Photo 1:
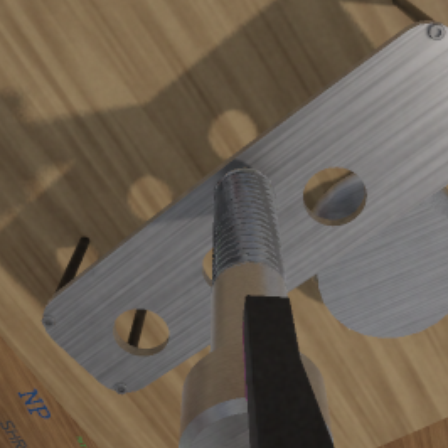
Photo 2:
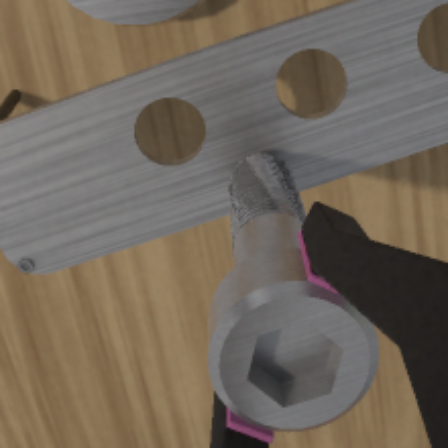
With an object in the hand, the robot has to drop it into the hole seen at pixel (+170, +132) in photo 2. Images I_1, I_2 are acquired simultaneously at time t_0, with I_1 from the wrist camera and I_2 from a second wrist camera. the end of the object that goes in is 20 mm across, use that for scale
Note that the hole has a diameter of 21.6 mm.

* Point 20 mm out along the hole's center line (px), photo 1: (340, 223)
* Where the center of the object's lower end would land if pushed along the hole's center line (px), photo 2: (259, 175)
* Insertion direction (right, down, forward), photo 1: [0.05, -0.50, 0.87]
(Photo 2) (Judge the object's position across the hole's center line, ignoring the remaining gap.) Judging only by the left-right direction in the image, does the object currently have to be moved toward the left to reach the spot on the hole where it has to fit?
Yes
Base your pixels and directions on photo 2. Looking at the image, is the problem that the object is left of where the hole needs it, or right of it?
It's right of it.
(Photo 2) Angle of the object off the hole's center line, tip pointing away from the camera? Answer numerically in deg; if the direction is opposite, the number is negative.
+5
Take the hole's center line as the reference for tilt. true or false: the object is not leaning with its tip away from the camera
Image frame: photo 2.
false
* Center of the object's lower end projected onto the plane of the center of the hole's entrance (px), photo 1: (244, 184)
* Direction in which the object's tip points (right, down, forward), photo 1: [0.01, -0.56, 0.83]
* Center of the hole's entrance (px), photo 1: (334, 197)
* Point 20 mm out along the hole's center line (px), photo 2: (168, 154)
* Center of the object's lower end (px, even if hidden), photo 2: (261, 184)
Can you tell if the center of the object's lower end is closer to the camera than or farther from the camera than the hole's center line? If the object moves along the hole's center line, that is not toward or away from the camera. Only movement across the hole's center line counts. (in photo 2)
Farther
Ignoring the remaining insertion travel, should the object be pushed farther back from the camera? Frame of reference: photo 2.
No.
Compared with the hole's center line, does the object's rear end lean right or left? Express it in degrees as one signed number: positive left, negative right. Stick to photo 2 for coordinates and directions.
+1
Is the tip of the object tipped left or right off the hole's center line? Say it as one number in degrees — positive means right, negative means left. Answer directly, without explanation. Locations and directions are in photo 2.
+1
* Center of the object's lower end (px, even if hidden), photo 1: (244, 194)
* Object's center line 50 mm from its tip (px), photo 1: (248, 282)
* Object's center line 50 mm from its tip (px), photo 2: (272, 243)
